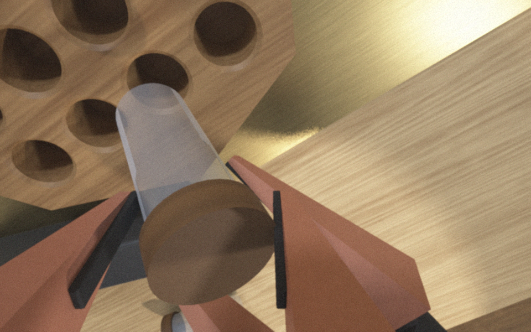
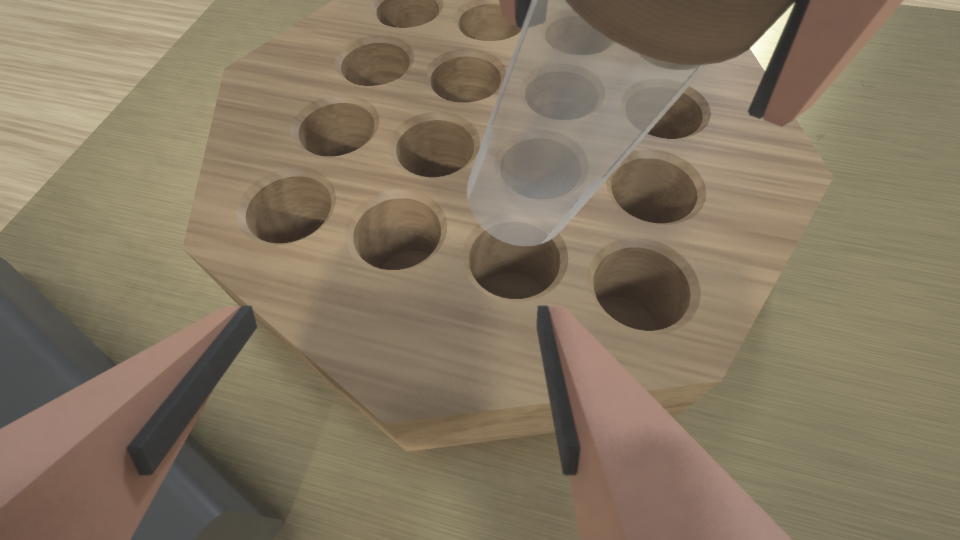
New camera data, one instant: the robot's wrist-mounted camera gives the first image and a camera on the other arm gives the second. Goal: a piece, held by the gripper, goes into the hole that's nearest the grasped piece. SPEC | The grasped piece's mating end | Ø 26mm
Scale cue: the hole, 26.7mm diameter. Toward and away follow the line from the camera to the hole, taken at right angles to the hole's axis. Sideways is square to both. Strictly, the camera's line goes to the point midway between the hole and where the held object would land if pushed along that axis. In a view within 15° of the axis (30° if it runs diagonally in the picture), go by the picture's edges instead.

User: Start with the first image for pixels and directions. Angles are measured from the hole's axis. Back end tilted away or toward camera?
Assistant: toward
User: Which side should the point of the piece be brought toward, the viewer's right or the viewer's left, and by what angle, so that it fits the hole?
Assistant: The viewer's right, 15.6°
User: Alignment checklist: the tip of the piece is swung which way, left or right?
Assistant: left
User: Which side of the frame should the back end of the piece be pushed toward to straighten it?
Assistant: Left
